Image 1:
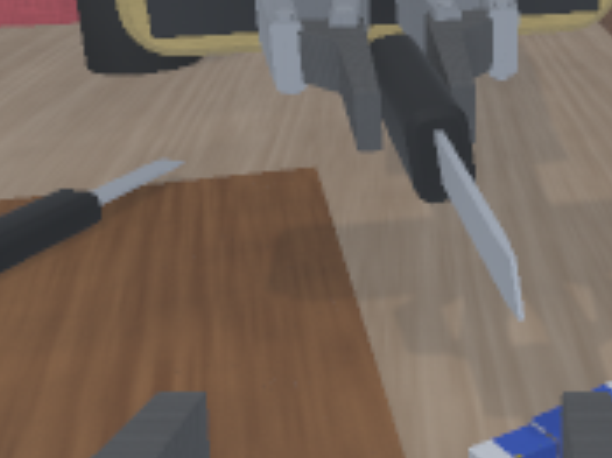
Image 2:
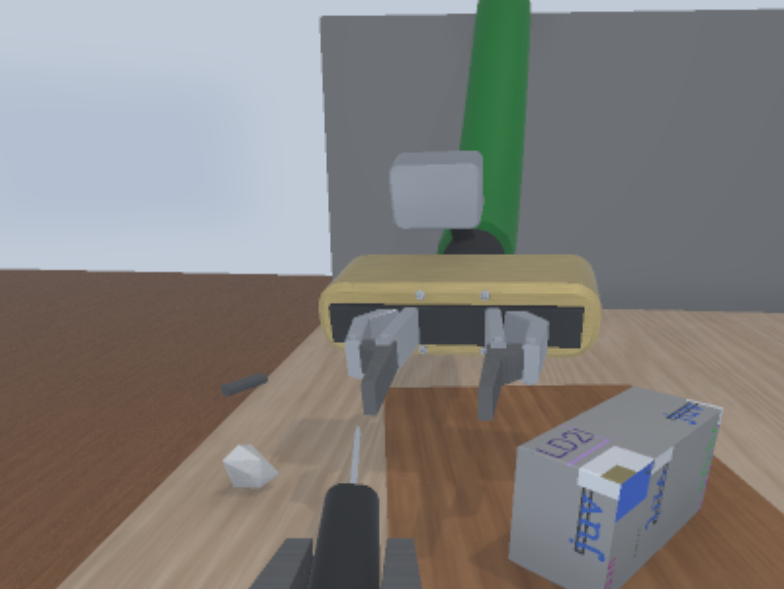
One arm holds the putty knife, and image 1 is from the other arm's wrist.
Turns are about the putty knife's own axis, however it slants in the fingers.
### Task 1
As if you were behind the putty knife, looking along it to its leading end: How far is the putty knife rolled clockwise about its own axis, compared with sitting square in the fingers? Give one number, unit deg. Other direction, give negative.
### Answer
7
